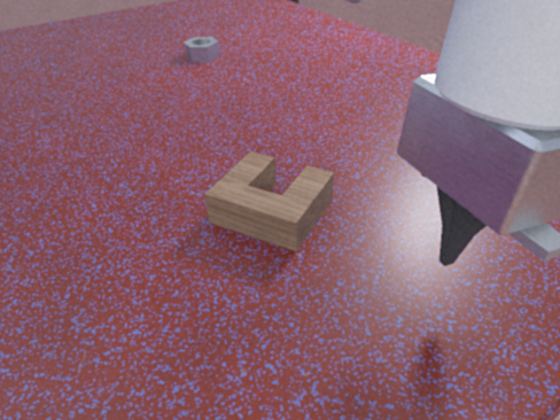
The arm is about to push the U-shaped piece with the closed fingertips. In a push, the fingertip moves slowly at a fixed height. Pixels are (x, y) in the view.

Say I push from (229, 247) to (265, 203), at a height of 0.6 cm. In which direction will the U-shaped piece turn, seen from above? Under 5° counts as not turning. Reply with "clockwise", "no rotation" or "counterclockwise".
clockwise
